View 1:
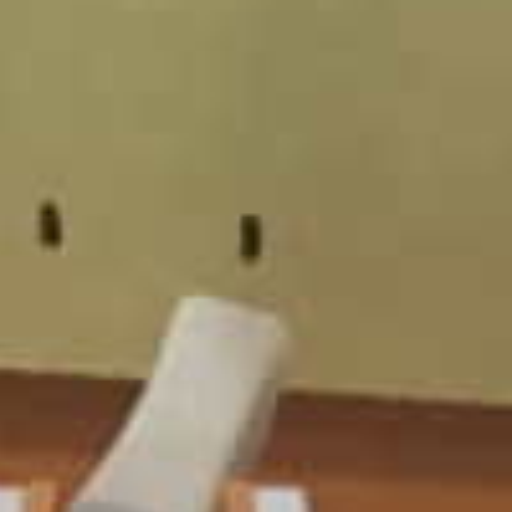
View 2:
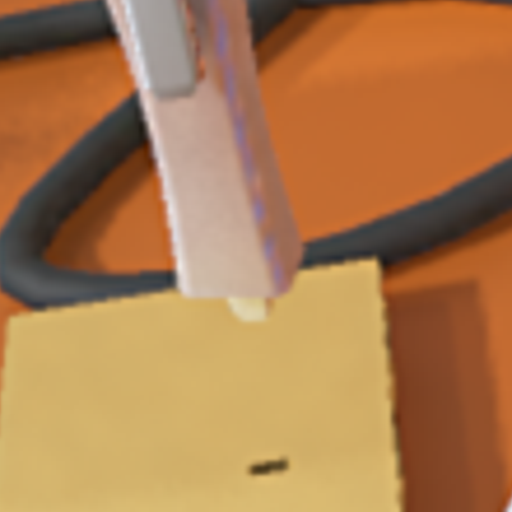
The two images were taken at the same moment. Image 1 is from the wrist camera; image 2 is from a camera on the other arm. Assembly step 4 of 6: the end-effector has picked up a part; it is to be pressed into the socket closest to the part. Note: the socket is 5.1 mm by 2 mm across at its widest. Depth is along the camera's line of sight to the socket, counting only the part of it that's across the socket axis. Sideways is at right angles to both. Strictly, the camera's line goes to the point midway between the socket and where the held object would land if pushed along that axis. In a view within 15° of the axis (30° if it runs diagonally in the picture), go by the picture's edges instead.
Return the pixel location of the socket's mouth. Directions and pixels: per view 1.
x=250, y=239
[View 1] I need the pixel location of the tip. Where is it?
x=235, y=343
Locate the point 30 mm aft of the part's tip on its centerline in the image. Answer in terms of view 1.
x=170, y=484
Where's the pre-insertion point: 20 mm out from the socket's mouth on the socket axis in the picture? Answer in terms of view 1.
x=213, y=313
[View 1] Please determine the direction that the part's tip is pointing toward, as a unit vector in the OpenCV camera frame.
[0.20, -0.30, 0.93]
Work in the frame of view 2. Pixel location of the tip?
x=254, y=317
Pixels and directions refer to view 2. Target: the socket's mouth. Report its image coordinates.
x=269, y=467
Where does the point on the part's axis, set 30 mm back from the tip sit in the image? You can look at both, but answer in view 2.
x=204, y=105
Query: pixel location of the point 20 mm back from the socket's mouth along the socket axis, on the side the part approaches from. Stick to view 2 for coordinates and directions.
x=238, y=341
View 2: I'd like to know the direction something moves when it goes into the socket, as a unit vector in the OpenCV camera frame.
[0.05, 0.80, 0.60]
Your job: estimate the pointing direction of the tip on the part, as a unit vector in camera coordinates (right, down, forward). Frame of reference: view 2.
[0.05, 0.80, 0.60]
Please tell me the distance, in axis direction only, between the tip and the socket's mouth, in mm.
21.4 mm
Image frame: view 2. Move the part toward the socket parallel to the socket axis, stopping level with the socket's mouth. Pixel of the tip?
x=286, y=451
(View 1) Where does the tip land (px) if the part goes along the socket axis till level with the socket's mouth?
x=273, y=262
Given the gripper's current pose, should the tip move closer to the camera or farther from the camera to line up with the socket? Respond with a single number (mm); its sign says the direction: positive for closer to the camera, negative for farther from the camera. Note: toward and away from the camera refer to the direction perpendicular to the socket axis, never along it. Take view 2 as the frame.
1.9
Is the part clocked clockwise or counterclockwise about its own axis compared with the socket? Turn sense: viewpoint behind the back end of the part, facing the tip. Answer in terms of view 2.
Clockwise
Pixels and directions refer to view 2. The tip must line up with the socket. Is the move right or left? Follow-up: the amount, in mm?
Left, 2.3 mm
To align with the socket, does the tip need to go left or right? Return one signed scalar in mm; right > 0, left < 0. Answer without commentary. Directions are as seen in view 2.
-2.3
